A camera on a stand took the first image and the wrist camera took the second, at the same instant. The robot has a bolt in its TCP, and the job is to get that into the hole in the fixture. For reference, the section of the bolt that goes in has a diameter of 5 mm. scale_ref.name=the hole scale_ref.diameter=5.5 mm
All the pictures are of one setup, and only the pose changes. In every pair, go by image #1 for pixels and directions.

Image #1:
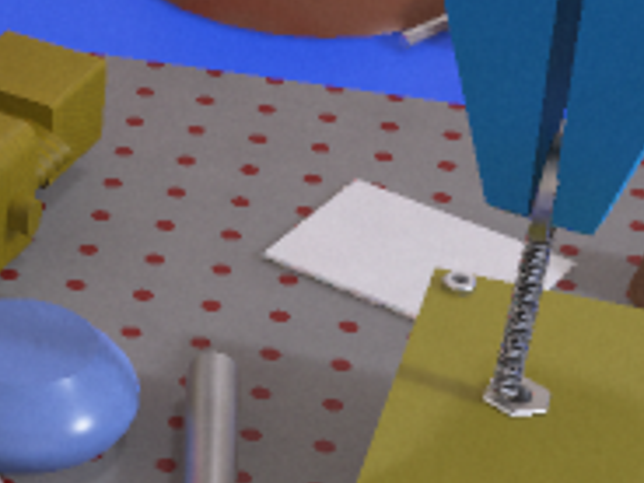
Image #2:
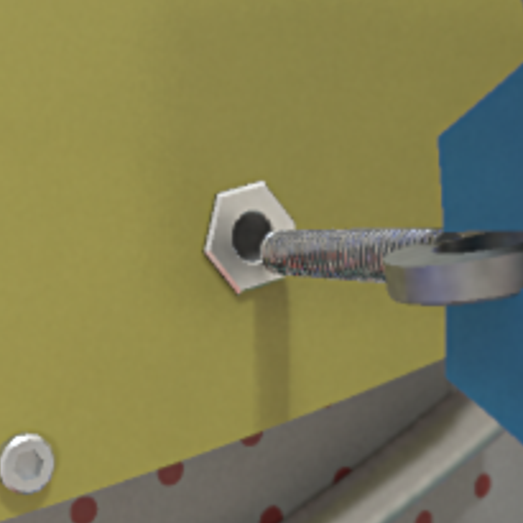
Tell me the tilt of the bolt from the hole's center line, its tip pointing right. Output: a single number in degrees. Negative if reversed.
-0.9
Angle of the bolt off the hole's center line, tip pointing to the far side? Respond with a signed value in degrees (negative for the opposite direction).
-5.9
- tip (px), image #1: x=504, y=391
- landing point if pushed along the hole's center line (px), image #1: x=503, y=397

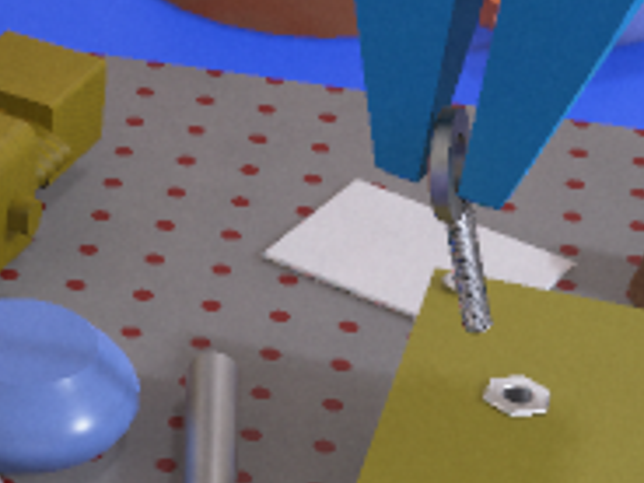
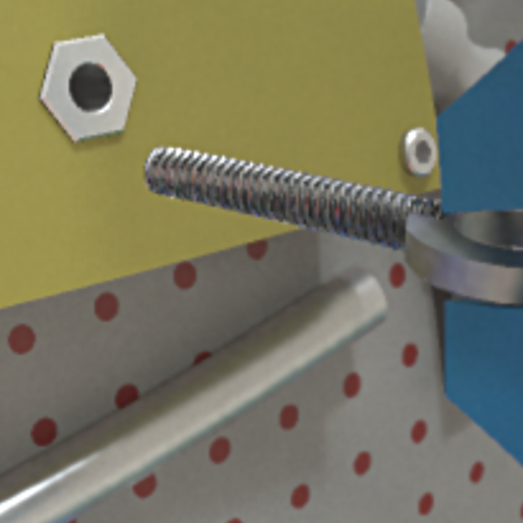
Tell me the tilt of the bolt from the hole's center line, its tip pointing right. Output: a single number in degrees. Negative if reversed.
13.4
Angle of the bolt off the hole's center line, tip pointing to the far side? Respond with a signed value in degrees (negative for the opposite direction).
17.1
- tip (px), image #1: x=477, y=324
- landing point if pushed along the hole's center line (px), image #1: x=466, y=381
